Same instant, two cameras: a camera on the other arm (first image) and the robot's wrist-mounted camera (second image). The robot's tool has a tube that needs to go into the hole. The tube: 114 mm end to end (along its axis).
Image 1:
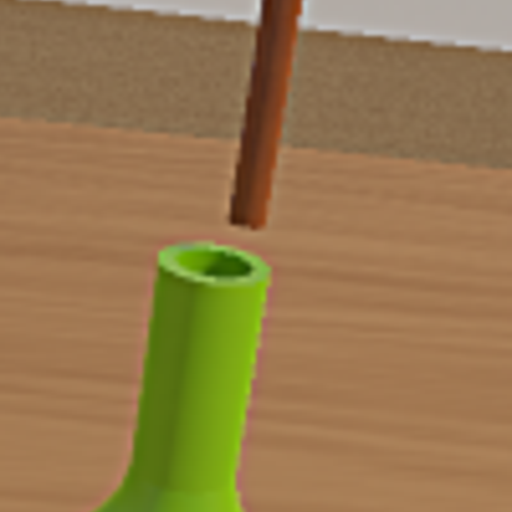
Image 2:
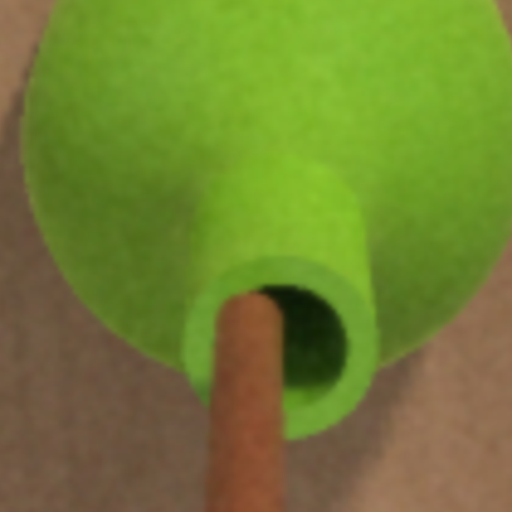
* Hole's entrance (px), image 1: (214, 263)
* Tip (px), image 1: (246, 222)
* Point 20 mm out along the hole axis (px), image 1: (236, 117)
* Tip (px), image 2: (248, 324)
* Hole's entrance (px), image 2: (280, 347)
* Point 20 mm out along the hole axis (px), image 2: (282, 437)
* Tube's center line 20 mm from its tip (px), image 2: (246, 413)
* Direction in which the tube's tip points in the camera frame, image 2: [0.03, -0.24, 0.97]
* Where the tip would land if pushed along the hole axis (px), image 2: (249, 302)
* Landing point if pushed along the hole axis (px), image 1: (240, 260)
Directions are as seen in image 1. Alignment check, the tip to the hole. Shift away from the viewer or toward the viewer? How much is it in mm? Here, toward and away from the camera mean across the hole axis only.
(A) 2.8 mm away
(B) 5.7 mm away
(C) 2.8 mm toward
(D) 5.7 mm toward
C
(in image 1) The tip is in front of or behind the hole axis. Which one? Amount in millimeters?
2.8 mm behind
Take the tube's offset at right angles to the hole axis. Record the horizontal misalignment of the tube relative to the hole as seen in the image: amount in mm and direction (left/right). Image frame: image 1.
3.5 mm right
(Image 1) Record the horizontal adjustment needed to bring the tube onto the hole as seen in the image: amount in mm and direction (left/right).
3.5 mm left
